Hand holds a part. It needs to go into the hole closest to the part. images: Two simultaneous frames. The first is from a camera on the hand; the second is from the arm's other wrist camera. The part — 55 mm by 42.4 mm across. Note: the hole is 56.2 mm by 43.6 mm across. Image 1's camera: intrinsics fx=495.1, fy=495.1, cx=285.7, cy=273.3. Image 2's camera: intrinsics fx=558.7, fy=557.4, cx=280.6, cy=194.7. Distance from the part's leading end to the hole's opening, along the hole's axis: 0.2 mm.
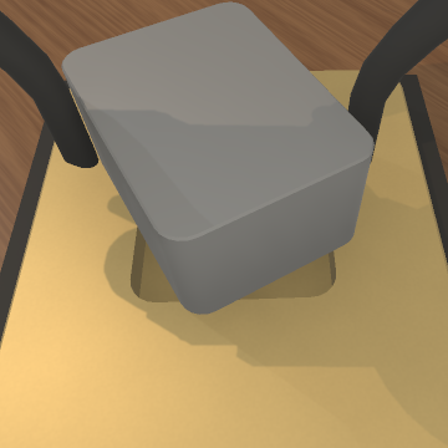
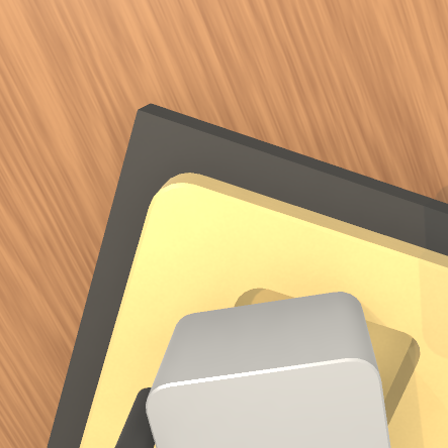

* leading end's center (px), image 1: (222,191)
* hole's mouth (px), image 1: (234,194)
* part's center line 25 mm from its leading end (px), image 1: (210,106)
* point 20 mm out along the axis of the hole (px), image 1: (227,129)
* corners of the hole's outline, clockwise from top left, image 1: (152,113), (317,110), (339,296), (127,303)
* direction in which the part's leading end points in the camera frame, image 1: [-0.02, 0.52, 0.86]
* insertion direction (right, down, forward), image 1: [-0.02, 0.52, 0.86]
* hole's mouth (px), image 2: (295,413)
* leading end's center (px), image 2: (284,407)
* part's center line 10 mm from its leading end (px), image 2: (284,436)
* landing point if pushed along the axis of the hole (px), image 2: (284,406)
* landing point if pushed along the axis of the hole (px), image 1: (222,191)

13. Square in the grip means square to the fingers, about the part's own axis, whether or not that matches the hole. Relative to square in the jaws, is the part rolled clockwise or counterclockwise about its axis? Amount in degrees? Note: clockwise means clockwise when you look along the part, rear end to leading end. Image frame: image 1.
counterclockwise, 31°

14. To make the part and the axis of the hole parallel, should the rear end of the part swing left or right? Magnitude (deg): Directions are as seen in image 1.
0°

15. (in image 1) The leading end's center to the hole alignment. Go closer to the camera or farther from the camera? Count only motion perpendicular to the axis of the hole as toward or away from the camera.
closer

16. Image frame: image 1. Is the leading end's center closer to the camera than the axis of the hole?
no

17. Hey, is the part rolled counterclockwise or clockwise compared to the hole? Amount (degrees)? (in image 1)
counterclockwise, 29°

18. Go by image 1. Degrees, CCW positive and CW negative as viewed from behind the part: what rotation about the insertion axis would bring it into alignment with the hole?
-29°
